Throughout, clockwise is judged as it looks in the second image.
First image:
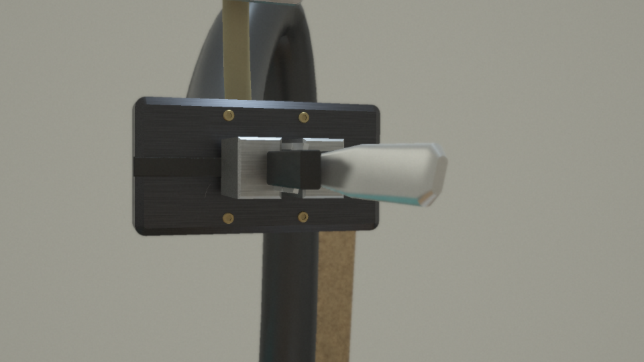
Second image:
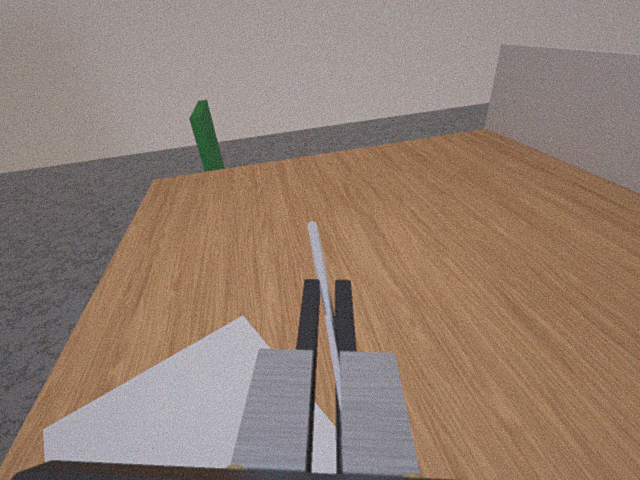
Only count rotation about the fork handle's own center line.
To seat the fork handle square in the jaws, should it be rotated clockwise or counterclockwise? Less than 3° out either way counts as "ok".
clockwise
